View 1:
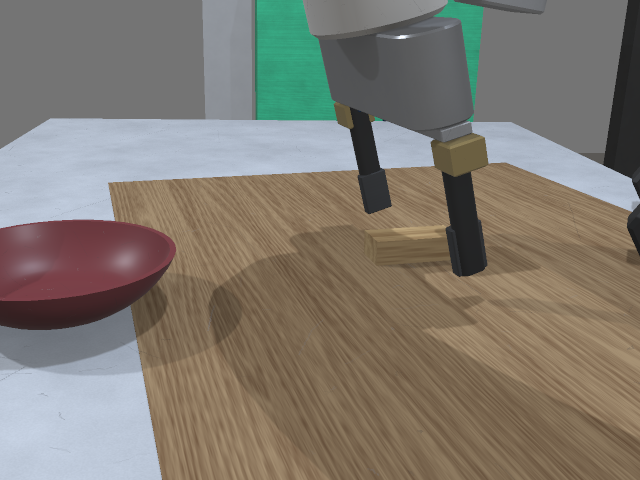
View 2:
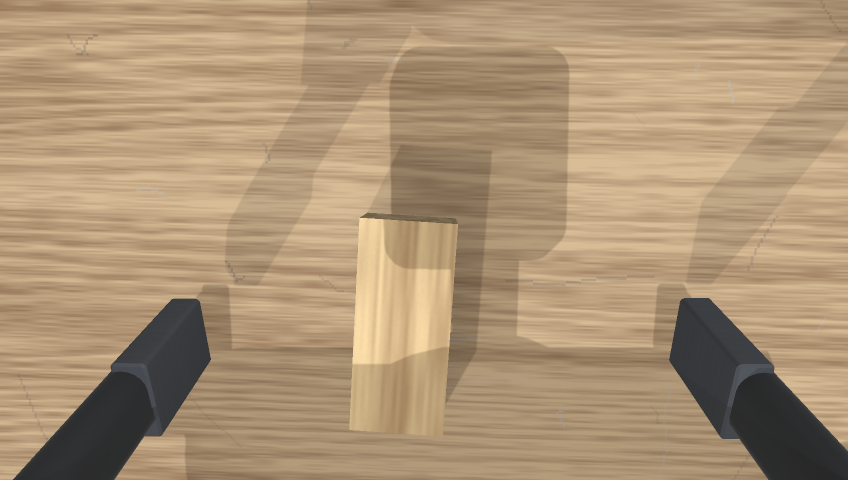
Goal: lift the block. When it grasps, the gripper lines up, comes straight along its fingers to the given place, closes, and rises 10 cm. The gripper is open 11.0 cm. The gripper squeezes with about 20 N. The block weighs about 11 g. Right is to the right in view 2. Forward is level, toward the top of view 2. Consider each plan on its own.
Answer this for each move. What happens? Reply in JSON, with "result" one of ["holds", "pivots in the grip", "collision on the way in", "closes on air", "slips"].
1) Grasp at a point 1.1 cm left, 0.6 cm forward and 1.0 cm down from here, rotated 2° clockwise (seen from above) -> {"result": "holds"}
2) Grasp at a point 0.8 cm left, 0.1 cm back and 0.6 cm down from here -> {"result": "holds"}
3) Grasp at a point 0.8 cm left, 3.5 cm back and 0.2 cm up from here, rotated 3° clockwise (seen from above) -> {"result": "closes on air"}
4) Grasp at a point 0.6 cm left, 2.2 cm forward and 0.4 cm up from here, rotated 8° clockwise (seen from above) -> {"result": "closes on air"}
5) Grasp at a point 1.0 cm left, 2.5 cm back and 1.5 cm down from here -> {"result": "collision on the way in"}
